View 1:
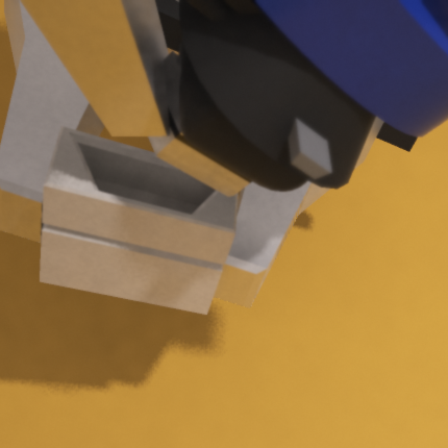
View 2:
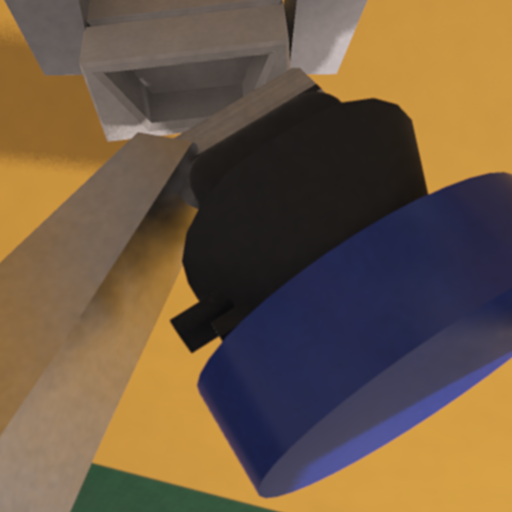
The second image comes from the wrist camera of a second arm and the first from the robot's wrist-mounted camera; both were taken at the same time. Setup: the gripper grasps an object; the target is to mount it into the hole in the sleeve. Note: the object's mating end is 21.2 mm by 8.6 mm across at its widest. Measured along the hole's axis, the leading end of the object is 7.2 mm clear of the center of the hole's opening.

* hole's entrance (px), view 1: (150,179)
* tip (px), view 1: (193,156)
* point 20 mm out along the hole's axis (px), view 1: (172,69)
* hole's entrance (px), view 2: (192,95)
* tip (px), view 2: (232,131)
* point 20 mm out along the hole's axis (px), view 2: (192,207)
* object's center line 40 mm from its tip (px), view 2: (429,366)
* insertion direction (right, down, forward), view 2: [-0.06, -0.82, 0.56]
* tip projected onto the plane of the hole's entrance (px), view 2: (229,95)
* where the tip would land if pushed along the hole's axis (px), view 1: (184,191)

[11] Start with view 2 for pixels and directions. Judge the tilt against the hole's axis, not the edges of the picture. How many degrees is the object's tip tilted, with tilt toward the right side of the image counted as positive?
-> -26°

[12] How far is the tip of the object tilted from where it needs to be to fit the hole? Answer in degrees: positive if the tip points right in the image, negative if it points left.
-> -26°

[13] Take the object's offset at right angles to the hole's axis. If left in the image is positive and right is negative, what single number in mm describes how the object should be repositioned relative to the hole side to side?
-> +5.0 mm

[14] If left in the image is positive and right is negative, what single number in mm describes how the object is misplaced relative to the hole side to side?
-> -5.0 mm

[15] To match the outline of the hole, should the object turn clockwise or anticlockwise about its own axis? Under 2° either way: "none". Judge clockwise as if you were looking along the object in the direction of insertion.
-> clockwise

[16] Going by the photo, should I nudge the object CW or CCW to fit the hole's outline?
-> Nudge it 8° CW.

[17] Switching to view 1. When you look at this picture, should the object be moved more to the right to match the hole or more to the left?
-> left
